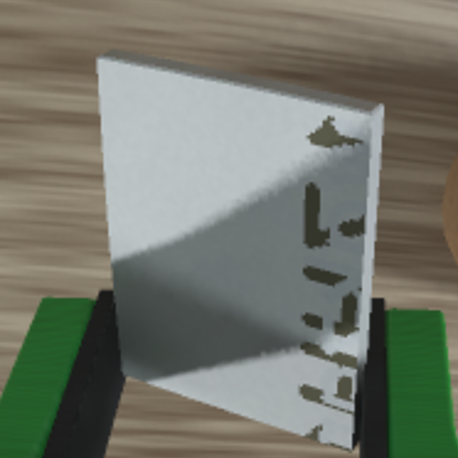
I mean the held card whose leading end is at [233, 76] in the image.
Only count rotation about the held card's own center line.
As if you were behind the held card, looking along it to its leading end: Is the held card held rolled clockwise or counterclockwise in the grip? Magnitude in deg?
Counterclockwise, 24°

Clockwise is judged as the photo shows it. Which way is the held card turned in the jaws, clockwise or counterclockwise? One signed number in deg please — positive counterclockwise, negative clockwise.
-24

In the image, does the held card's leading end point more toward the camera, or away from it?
Toward
